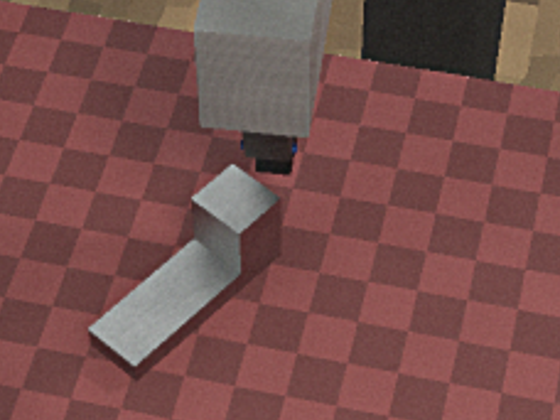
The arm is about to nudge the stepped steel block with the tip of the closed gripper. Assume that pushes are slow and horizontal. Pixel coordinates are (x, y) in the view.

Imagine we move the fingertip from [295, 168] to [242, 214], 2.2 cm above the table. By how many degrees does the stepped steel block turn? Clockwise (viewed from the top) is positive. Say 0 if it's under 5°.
0
